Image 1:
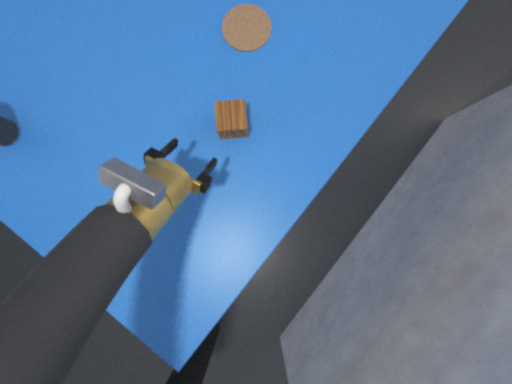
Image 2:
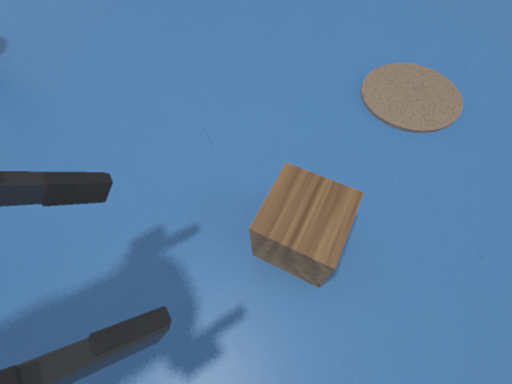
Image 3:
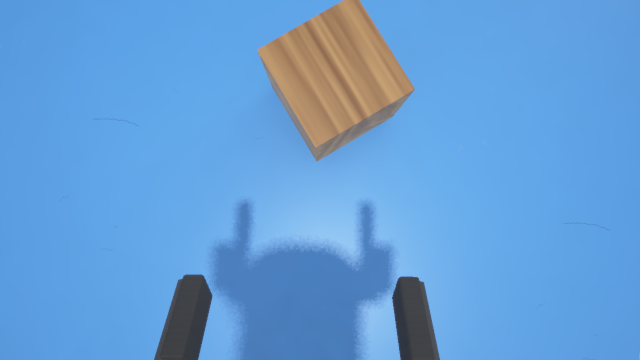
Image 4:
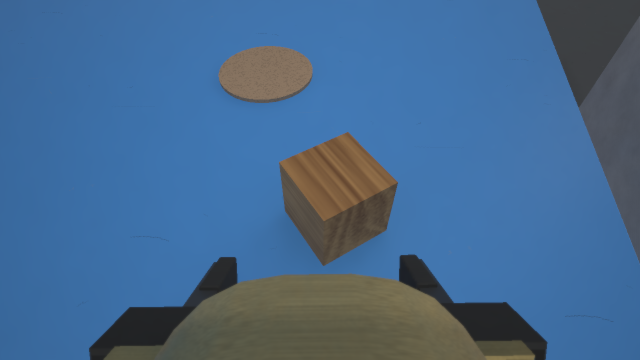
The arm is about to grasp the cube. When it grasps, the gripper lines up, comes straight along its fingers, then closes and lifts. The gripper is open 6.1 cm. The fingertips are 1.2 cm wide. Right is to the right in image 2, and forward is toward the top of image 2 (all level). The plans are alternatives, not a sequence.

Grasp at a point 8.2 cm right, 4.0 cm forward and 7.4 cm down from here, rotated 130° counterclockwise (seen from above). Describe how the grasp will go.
A finger hits the cube on the way in.

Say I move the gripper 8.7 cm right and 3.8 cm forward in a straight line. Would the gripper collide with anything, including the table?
No.

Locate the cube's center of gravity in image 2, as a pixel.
(302, 226)

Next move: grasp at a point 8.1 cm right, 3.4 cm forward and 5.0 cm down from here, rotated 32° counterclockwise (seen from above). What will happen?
It's held firmly, and lifts cleanly.

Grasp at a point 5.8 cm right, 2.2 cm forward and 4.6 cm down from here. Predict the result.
It slips out of the fingers as they lift.

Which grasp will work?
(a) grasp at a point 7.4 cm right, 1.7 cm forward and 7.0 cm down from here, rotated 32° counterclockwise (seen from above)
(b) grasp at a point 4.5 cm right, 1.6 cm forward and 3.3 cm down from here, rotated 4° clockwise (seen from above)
(a)

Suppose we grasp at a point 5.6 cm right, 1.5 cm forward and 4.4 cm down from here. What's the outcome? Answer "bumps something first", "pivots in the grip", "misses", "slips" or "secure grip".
slips

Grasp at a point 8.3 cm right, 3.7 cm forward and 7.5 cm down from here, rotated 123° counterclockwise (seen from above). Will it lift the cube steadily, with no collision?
Yes

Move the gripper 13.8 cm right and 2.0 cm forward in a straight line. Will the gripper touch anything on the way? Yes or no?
No

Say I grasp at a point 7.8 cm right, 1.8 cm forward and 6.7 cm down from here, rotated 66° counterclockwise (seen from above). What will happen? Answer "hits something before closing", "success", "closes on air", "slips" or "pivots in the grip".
slips
